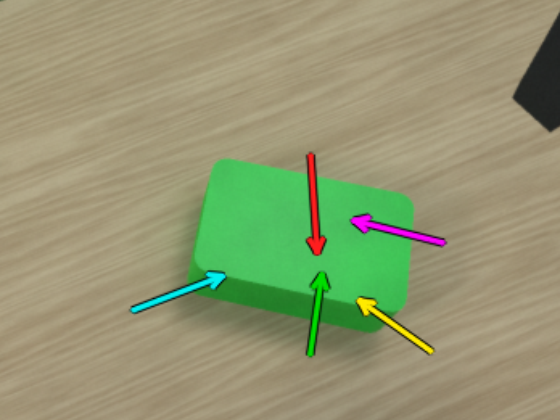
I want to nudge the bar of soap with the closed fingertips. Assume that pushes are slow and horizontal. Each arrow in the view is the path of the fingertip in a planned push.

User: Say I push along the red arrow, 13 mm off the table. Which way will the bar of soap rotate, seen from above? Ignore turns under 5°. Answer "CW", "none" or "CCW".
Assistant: CW
